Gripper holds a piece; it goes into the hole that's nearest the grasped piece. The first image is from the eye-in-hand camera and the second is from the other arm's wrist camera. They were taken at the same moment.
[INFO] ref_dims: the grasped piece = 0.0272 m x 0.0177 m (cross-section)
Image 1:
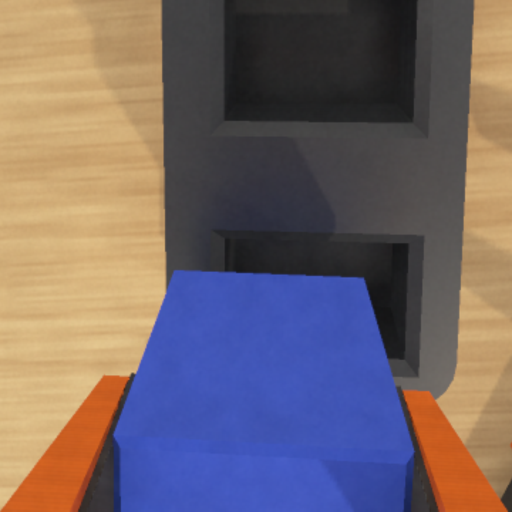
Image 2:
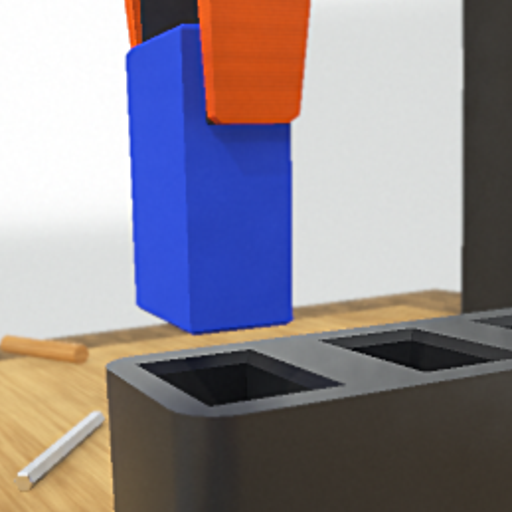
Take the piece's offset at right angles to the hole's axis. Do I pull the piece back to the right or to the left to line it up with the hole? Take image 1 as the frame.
right
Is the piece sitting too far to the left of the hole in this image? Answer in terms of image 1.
Yes
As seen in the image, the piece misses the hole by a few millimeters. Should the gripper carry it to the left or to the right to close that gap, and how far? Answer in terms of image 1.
To the right, 7 mm
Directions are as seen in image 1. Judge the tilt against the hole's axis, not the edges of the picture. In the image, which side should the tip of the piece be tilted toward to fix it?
Right
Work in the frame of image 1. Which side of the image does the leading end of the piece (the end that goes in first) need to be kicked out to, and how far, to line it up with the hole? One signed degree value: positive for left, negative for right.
-2°
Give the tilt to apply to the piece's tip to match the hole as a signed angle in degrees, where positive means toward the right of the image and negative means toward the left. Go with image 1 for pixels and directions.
+2°
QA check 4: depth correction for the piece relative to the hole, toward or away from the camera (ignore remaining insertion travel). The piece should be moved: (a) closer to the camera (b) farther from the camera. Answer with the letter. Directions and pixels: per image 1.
a
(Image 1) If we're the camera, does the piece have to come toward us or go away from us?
toward us
